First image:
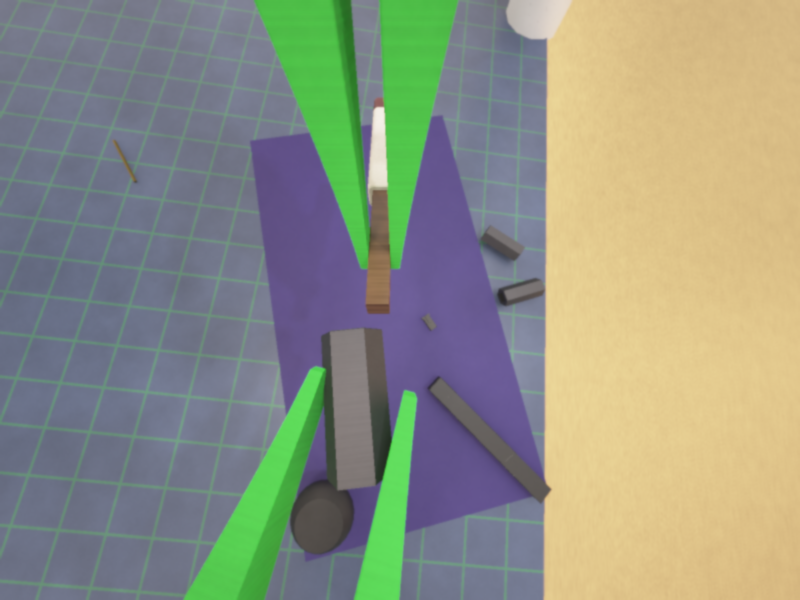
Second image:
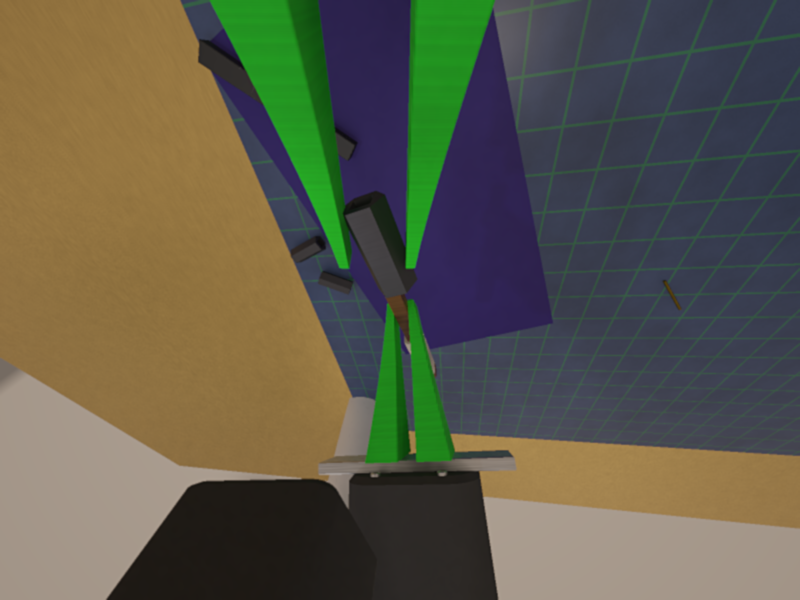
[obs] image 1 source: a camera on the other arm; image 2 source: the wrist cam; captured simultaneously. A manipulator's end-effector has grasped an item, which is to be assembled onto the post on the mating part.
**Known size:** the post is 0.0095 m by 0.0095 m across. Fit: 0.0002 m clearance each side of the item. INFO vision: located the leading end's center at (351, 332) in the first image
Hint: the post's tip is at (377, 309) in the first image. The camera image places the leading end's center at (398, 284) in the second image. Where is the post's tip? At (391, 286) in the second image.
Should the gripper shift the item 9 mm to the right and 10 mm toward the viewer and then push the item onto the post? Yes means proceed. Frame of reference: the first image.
No. That move goes the wrong way. Tilt the item's rear end 8 degrees to the left and 13 degrees toward the viewer, pivoting on its leading end. Shift the item 9 mm to the right and 10 mm away from the viewer. Then push it straight on.
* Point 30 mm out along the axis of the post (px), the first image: (374, 384)
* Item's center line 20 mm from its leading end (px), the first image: (355, 391)
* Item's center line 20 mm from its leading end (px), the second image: (383, 252)
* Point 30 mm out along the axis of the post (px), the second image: (374, 249)
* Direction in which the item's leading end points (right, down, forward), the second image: [0.34, 0.73, 0.60]
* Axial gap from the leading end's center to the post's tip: 14 mm
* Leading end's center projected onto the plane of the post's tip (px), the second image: (404, 300)
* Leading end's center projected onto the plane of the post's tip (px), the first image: (354, 296)
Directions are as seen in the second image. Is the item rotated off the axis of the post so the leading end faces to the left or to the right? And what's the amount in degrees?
1 degree right
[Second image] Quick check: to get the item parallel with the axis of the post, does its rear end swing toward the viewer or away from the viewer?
Toward
